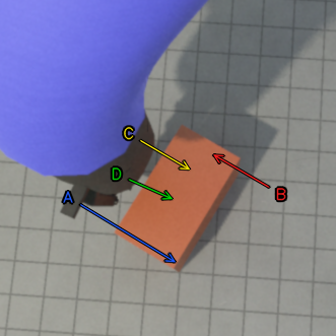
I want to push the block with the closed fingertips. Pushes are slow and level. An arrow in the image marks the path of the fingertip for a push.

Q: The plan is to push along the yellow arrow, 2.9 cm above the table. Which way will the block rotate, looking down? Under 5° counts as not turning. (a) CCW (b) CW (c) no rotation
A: b
